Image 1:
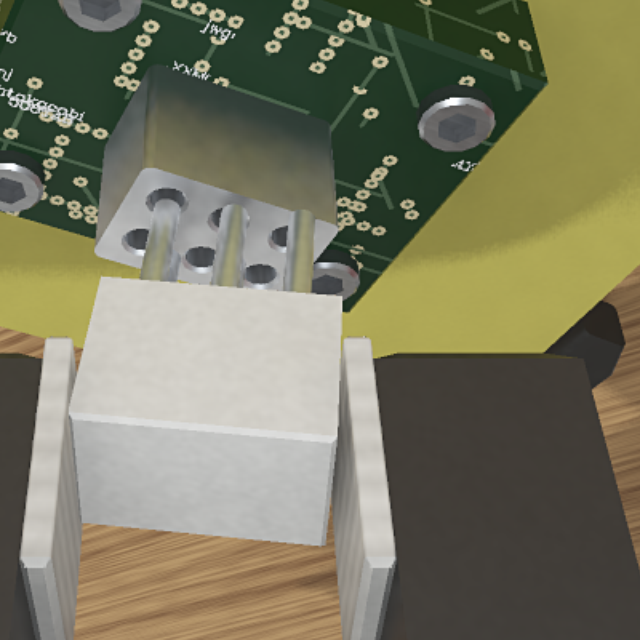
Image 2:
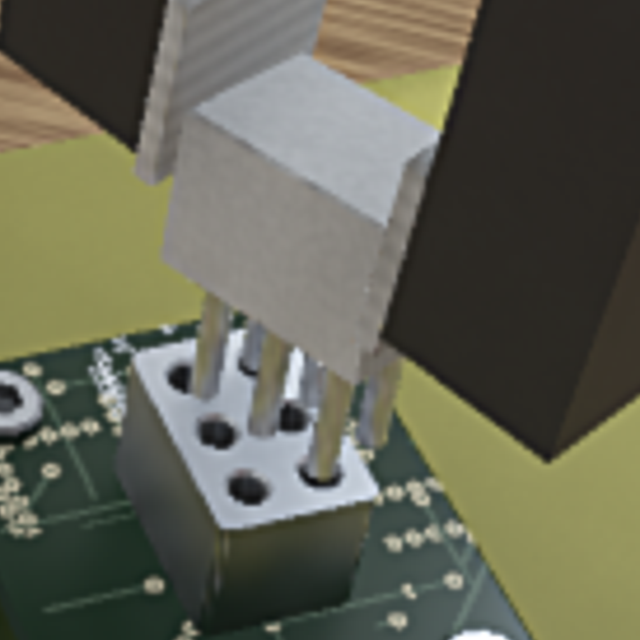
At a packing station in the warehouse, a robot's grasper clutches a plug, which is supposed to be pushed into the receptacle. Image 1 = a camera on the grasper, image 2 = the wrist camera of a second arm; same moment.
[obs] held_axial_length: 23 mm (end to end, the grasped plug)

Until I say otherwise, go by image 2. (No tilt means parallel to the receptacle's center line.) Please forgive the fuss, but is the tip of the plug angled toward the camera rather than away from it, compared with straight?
Yes
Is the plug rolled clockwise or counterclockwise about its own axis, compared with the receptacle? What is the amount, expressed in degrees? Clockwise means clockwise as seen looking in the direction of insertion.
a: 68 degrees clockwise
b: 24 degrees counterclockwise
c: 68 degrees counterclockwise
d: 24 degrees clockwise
b
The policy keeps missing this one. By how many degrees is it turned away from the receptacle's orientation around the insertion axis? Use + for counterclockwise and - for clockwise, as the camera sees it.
24°
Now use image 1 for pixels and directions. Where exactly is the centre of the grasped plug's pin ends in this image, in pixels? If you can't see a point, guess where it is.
(233, 238)
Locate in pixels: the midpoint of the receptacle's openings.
(215, 241)
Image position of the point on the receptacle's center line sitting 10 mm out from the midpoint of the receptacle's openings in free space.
(213, 347)
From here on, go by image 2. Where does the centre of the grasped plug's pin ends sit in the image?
(286, 414)
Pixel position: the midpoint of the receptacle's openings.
(252, 423)
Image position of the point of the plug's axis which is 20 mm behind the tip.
(336, 169)
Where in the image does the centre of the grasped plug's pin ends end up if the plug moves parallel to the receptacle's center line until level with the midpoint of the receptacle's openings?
(284, 424)
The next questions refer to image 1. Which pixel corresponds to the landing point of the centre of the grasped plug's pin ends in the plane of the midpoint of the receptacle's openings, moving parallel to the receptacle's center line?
(233, 228)
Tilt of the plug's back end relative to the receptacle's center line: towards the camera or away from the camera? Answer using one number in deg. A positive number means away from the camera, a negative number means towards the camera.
-6
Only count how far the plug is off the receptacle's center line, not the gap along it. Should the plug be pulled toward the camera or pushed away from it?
pushed
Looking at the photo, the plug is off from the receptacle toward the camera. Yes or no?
Yes
